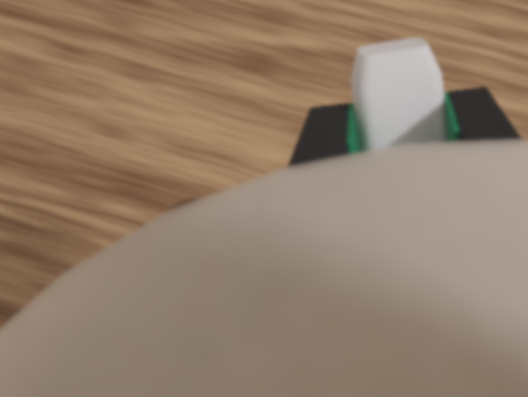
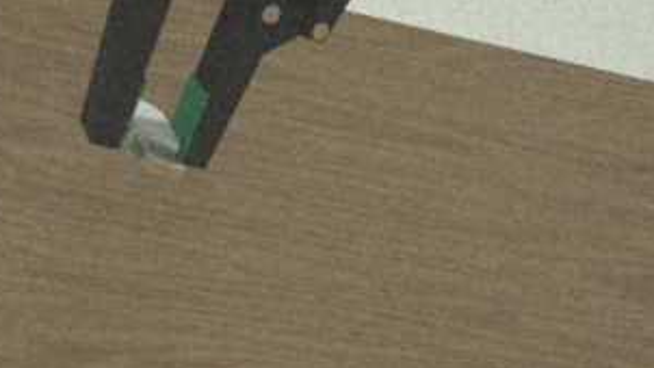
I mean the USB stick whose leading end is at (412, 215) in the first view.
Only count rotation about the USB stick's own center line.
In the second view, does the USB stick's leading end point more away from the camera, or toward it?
Toward
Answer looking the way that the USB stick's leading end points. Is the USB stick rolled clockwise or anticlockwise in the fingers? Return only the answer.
Anticlockwise
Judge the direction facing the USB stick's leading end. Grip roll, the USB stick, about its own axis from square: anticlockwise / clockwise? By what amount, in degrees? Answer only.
10° clockwise
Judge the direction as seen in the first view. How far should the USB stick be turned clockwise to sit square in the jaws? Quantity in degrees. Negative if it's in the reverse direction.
10
